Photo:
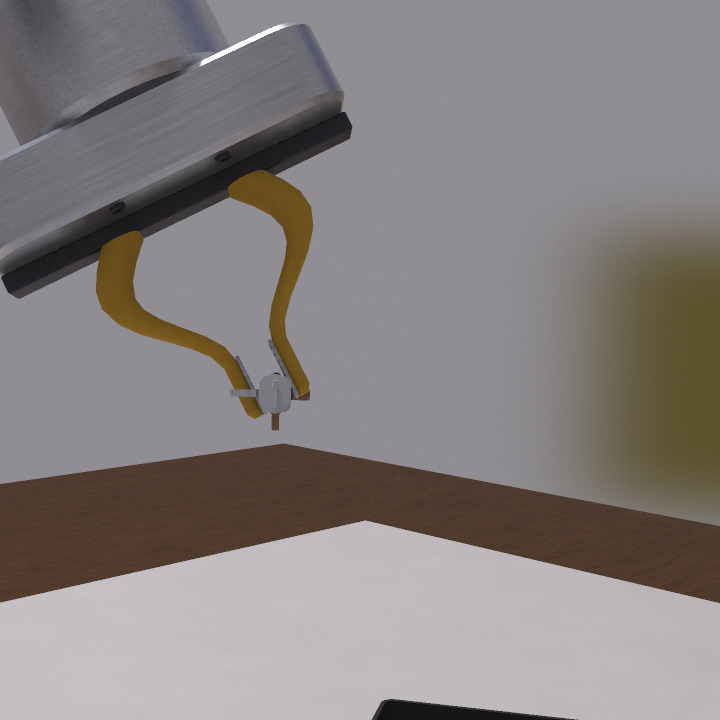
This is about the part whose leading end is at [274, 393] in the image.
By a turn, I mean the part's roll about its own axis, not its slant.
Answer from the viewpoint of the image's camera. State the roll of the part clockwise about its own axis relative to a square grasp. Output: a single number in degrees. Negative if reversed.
28
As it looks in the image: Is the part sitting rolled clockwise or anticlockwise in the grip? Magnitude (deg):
clockwise, 28°
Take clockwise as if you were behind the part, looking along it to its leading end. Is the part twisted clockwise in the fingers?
no
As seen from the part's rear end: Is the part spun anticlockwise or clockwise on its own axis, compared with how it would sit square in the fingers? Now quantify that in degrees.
anticlockwise, 28°
